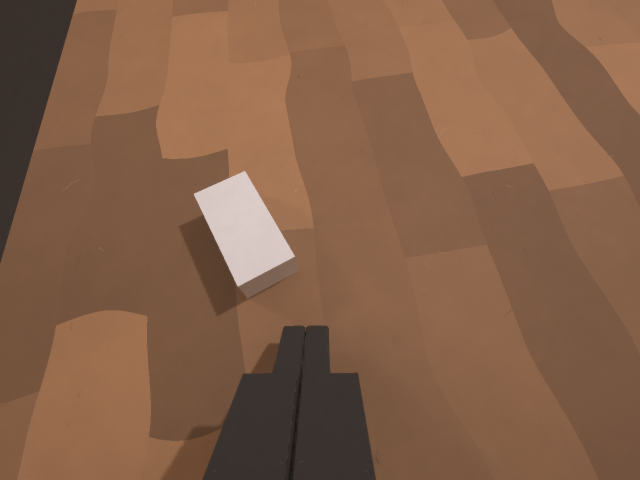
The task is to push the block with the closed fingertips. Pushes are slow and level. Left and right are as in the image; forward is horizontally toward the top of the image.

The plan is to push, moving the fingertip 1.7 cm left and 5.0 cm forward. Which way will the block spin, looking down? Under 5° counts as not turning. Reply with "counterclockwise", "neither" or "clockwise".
counterclockwise

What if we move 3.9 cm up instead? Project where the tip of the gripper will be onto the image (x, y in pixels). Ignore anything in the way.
(301, 332)

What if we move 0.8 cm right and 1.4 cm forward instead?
(321, 319)

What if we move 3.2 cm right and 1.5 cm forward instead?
(364, 315)

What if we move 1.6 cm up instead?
(304, 340)
